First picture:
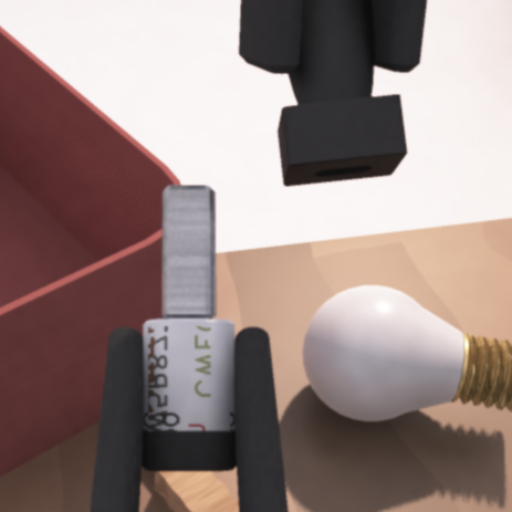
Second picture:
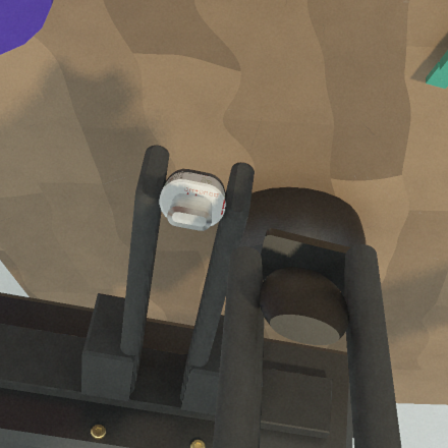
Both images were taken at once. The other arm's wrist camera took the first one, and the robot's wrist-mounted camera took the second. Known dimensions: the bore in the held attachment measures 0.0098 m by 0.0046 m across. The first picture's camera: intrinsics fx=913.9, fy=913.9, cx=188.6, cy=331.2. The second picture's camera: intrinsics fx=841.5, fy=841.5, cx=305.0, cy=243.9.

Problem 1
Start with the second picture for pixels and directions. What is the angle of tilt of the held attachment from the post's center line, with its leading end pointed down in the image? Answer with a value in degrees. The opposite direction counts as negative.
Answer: 1.3

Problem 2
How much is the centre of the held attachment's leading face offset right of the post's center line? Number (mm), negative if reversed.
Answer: 24.3

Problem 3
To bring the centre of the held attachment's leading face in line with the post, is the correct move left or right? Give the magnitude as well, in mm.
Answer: Left, 24.3 mm

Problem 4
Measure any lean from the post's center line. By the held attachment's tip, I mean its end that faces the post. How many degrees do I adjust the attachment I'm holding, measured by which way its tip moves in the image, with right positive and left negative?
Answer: -5.6°

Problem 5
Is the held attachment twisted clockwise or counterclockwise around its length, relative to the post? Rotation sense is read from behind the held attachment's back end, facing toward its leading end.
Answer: Clockwise

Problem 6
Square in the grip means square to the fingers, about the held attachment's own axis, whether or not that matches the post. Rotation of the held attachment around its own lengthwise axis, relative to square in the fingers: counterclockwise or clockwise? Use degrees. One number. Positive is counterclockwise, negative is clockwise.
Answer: -15.0

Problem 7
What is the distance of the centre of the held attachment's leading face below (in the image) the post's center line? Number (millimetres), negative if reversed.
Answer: 11.2

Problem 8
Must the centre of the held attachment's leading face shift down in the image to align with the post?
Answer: No
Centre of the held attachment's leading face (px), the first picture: x=343, y=171
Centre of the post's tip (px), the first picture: x=189, y=186
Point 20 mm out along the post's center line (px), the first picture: x=189, y=75
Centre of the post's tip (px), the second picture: x=189, y=219
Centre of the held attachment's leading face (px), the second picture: x=303, y=269
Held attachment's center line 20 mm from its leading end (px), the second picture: x=303, y=289
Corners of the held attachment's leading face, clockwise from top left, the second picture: x=267, y=226, x=355, y=248, x=338, y=311, x=252, y=290
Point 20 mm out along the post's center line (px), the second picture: x=185, y=235
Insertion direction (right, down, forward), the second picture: [-0.10, -0.18, 0.98]
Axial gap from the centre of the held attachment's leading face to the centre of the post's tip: 1.1 mm
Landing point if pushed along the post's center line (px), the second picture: x=303, y=268
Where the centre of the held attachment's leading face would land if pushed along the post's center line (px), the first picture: x=343, y=177

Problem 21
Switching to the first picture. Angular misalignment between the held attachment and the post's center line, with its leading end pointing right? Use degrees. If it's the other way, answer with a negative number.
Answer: 5.7

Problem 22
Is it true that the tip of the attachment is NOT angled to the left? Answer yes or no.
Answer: yes
